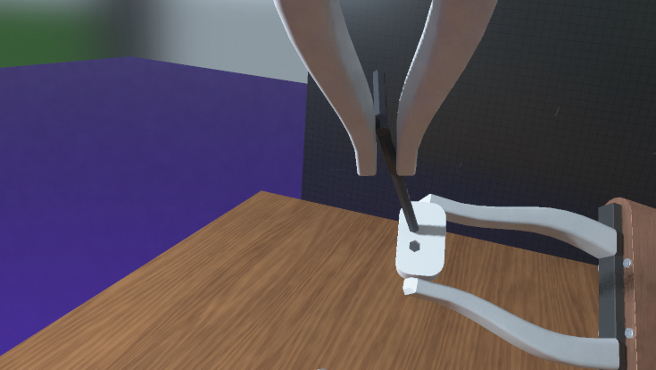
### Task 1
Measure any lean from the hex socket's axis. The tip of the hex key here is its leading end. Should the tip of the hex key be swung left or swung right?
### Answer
It should be swung left.
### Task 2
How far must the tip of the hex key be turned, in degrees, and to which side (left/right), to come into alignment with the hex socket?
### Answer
10 degrees, left
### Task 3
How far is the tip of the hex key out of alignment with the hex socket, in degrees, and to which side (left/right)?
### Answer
10 degrees, right
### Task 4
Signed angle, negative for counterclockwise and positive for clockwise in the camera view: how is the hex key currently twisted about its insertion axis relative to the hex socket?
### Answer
-9°
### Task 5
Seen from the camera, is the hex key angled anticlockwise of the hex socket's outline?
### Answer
Yes
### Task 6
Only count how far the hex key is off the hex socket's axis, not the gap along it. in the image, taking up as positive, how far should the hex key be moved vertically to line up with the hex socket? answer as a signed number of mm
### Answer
-8 mm
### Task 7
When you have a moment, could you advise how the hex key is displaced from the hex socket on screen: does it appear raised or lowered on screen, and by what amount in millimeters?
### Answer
Raised, 8 mm
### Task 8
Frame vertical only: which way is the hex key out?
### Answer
Toward the top
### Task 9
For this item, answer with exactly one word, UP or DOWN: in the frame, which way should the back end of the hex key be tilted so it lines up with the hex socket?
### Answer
DOWN
